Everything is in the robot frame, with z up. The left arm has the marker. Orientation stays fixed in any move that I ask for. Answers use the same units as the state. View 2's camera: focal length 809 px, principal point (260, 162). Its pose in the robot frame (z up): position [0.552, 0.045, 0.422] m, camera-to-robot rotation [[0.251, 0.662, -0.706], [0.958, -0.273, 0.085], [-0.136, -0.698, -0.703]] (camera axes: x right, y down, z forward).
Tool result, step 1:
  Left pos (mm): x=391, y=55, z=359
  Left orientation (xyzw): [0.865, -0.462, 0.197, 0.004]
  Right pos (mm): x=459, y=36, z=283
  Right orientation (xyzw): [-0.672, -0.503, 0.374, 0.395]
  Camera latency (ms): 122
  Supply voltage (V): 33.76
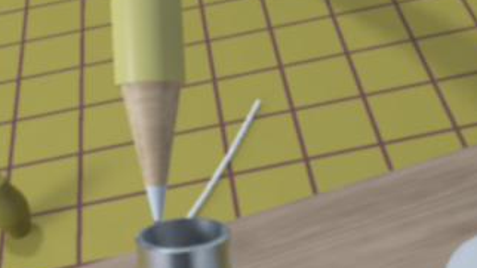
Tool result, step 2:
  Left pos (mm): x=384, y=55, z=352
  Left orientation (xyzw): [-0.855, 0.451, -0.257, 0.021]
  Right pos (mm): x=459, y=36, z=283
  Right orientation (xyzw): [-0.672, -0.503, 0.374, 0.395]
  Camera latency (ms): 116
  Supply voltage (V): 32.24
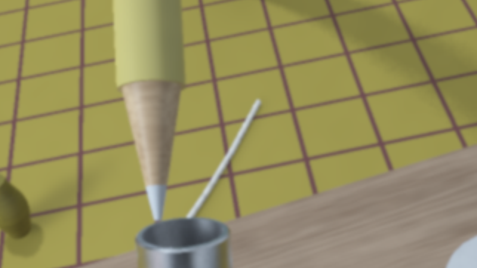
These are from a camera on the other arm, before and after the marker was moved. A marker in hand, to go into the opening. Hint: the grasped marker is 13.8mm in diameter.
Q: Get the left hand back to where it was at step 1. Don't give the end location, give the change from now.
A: x=7, y=0, z=7
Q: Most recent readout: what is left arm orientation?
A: [-0.855, 0.451, -0.257, 0.021]
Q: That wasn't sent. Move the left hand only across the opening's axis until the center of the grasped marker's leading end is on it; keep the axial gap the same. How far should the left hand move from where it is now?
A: x=5, y=4, z=1
